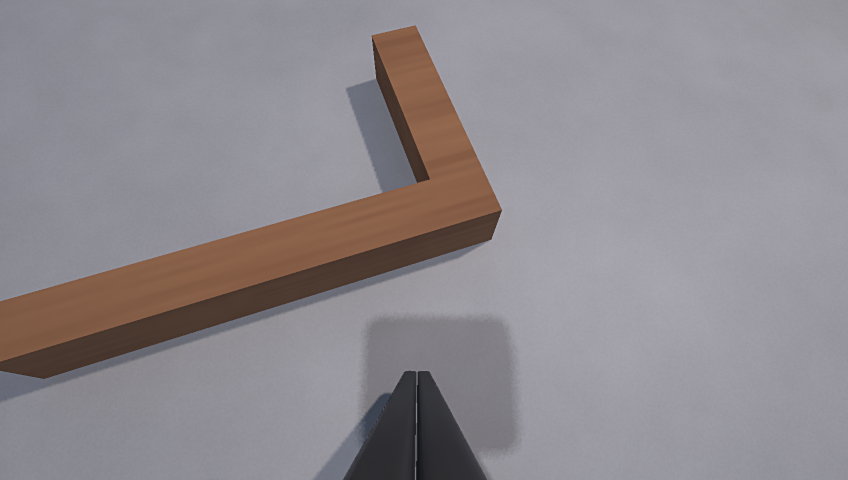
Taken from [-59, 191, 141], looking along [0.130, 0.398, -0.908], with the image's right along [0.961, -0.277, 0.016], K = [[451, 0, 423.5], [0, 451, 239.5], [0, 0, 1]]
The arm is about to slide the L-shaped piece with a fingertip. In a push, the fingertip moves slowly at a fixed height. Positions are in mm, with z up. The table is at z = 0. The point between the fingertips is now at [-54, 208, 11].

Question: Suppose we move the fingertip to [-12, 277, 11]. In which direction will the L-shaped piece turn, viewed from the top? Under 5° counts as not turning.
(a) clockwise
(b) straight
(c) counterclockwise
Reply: c
